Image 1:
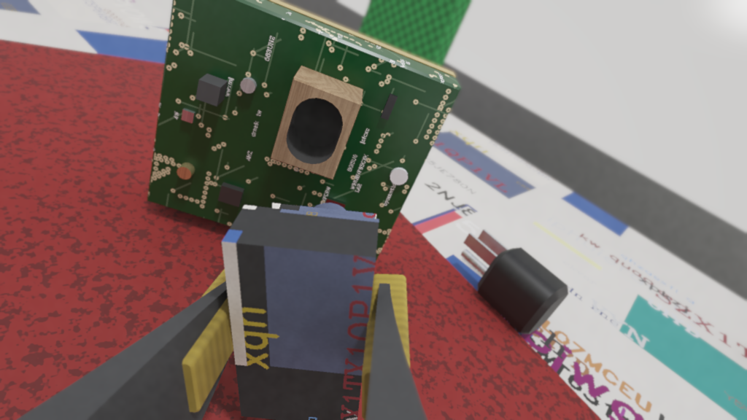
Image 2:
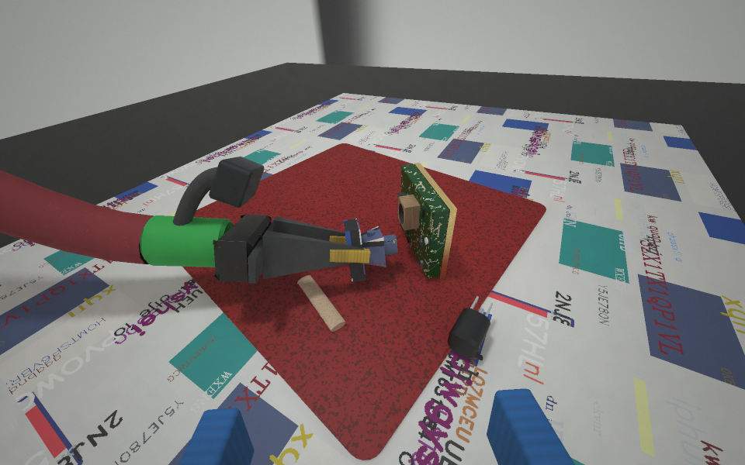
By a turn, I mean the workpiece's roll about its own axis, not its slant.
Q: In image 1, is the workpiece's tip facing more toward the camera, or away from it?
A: away
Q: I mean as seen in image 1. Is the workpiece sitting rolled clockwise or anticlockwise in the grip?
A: clockwise
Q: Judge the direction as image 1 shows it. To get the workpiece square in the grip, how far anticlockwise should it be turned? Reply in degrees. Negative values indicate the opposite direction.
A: 5
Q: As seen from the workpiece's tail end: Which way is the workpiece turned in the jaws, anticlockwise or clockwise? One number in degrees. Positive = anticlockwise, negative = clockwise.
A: -5
